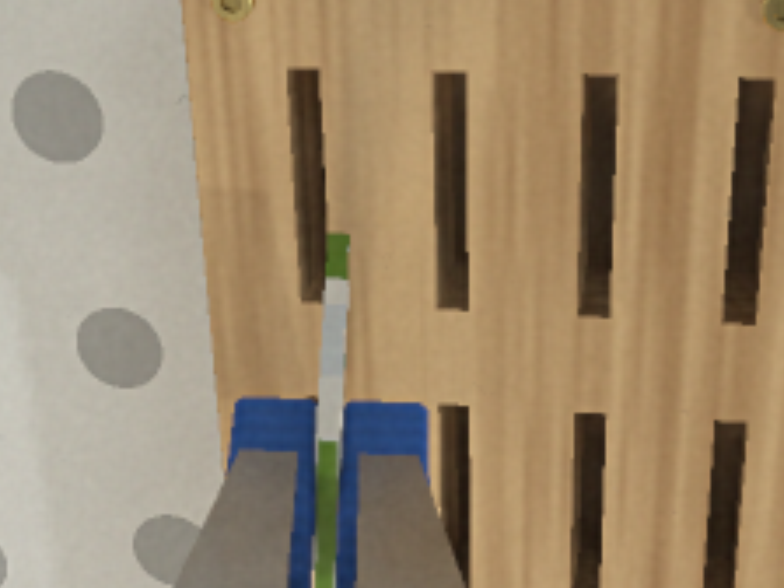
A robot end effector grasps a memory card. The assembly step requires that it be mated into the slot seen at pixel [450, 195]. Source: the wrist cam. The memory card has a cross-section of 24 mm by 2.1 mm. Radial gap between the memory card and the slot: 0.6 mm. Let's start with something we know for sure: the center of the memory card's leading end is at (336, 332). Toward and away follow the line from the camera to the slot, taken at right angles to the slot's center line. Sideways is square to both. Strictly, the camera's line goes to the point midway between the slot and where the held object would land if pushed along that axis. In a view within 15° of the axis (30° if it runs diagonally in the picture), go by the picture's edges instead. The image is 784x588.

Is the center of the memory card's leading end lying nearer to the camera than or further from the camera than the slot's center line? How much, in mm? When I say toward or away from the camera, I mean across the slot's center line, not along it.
further, 16.9 mm
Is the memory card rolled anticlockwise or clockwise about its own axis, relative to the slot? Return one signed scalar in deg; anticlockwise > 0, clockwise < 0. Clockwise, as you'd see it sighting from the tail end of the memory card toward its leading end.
-5
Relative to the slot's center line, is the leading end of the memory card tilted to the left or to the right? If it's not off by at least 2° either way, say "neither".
left
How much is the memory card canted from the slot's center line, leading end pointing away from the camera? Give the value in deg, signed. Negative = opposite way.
-5
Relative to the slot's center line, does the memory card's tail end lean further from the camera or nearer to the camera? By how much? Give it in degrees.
further, 5°
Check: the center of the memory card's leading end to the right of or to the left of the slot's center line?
left
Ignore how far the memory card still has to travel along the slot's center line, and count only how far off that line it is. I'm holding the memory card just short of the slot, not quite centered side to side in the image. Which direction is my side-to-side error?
Leftward.
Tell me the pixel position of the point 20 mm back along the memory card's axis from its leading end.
(330, 457)
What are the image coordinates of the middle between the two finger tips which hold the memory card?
(330, 430)
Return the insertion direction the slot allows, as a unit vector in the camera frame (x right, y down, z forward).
[0.20, -0.48, 0.85]
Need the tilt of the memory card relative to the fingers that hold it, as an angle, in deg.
0°
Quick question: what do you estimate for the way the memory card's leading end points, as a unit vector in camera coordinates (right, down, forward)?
[0.02, -0.63, 0.78]
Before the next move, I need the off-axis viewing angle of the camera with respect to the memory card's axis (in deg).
36°
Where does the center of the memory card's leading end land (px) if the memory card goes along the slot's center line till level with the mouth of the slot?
(346, 312)
